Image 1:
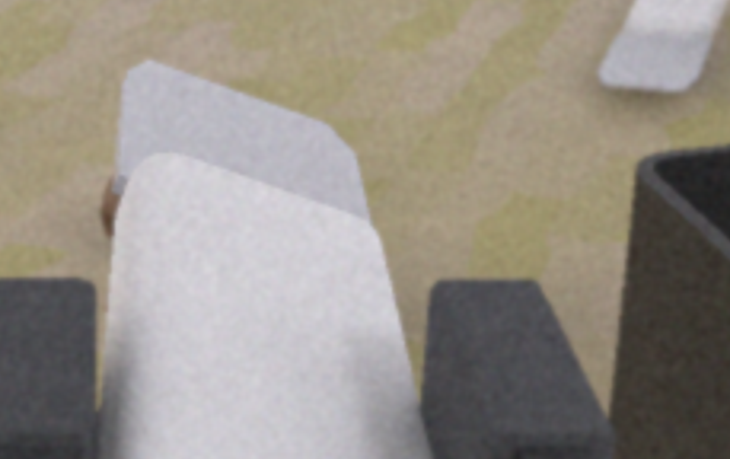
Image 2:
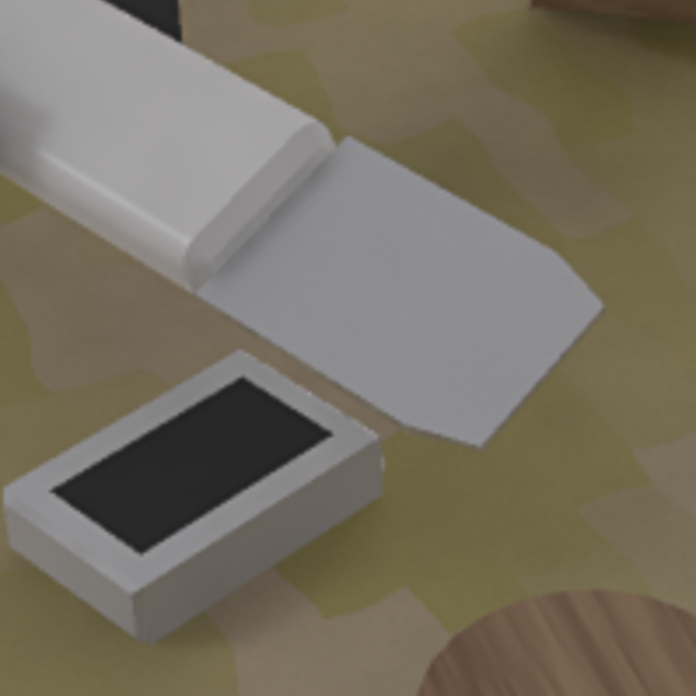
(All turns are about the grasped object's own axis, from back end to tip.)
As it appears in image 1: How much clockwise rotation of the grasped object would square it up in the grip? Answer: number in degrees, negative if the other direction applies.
-19.5

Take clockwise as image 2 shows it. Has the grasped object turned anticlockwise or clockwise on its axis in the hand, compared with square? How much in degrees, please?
anticlockwise, 19.5 degrees

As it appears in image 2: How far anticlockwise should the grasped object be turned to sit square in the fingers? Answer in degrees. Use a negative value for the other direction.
-19.5
